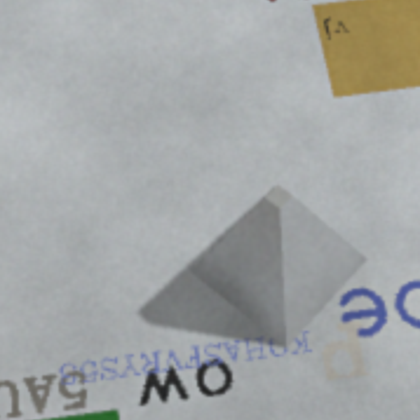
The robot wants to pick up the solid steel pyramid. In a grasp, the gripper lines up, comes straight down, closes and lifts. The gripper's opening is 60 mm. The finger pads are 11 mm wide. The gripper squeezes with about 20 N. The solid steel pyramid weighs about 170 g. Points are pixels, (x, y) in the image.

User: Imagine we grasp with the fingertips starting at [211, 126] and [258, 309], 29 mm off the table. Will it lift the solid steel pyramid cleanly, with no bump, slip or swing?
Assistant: No
